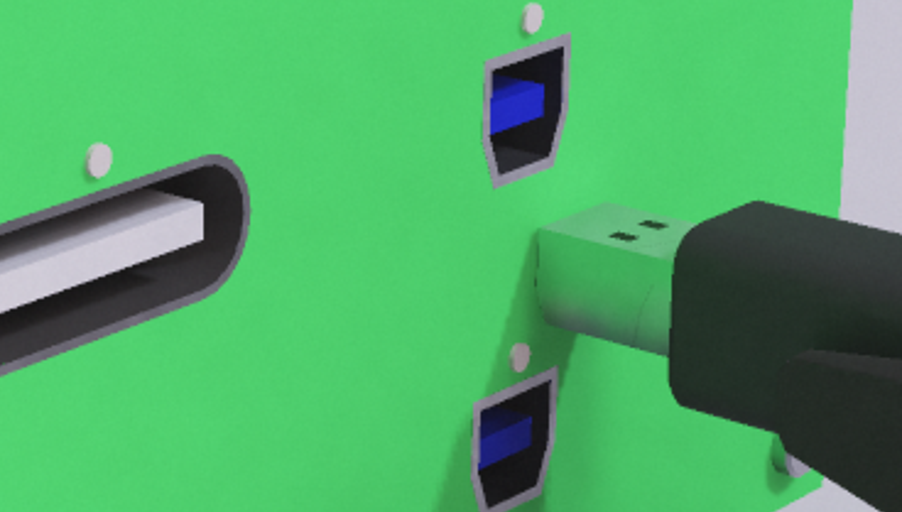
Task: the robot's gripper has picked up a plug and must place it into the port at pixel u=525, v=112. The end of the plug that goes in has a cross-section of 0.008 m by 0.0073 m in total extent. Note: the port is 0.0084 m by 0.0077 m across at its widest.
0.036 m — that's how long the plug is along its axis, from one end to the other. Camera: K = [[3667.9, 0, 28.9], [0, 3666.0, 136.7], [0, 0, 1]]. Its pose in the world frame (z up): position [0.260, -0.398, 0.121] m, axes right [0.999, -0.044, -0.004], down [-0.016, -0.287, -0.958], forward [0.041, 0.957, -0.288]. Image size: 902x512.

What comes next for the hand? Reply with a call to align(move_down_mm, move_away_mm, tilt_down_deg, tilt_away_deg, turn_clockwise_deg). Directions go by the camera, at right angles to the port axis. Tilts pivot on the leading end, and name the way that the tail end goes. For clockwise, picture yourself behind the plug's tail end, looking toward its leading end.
align(-9.4, -9.4, 0, 1, 0)

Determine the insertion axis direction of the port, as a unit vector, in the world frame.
[-0.70, 0.71, 0.00]

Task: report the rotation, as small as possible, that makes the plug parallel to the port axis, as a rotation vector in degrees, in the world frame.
[0, 0, 1]

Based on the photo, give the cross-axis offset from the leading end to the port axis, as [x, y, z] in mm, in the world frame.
[-3.9, -3.9, 12.1]

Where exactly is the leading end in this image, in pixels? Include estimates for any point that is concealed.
[567, 263]

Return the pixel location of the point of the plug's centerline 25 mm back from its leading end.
[884, 345]

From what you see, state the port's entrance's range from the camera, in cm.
25.0 cm

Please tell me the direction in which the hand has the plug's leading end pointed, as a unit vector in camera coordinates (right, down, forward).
[-0.73, -0.19, 0.66]

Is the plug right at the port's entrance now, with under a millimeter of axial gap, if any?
yes

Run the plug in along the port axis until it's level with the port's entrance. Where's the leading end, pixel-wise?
[565, 263]
